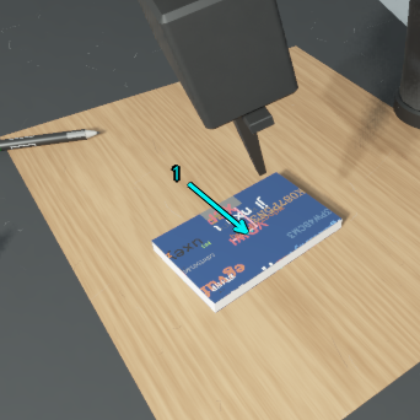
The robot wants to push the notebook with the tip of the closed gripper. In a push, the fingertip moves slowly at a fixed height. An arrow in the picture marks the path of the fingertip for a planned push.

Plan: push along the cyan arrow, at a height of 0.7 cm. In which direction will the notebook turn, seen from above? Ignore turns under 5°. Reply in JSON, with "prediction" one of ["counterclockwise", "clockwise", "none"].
{"prediction": "none"}
